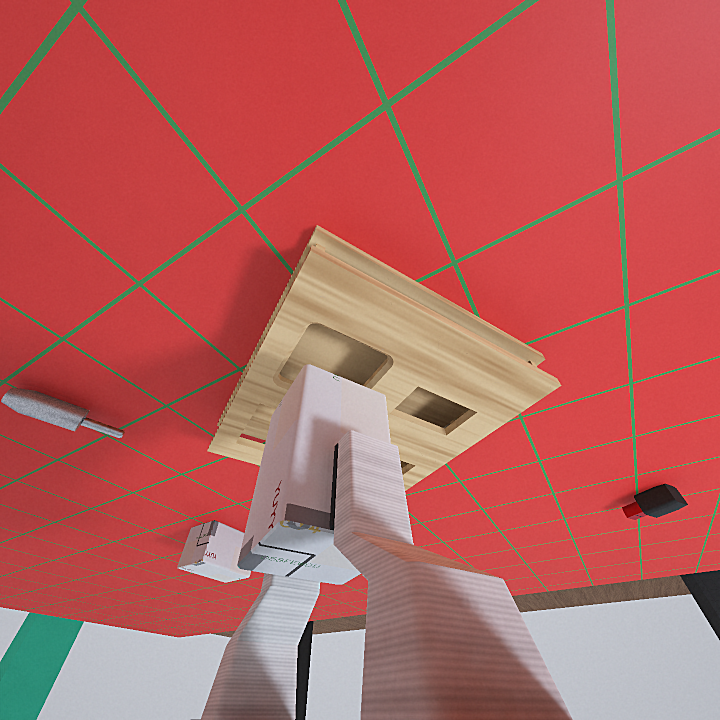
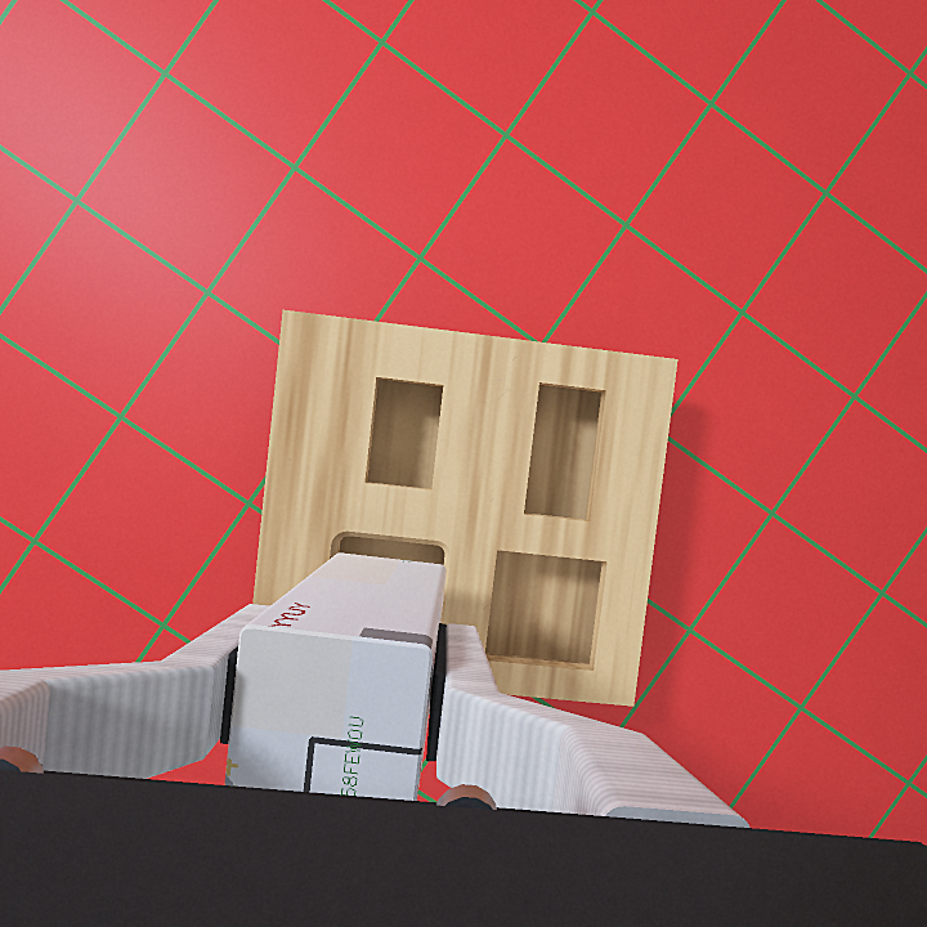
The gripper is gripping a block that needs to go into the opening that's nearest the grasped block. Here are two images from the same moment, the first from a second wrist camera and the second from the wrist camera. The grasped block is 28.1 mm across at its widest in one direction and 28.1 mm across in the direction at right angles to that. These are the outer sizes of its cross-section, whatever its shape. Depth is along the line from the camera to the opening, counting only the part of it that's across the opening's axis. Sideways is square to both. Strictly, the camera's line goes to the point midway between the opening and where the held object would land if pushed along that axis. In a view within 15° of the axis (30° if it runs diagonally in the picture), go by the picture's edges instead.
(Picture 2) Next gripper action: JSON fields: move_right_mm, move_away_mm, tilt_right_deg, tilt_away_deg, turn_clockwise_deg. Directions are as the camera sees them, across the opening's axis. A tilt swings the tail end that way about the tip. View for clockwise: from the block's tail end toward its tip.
{"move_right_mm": -1.5, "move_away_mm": 0.8, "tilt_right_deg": 2, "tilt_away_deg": -1, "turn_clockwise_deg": 0}
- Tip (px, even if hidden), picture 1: (327, 406)
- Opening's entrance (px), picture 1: (331, 371)
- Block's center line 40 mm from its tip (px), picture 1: (318, 537)
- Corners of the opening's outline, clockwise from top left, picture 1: (310, 323), (391, 360), (348, 408), (275, 381)
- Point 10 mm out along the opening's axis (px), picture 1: (329, 392)
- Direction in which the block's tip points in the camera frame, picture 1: [-0.02, -0.65, 0.76]
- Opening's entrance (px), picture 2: (386, 595)
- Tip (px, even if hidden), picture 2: (384, 613)
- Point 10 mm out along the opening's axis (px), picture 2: (380, 608)
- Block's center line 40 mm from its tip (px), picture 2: (335, 711)
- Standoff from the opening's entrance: 14.4 mm
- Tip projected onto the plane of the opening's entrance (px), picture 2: (392, 594)
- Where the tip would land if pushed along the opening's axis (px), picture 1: (330, 374)
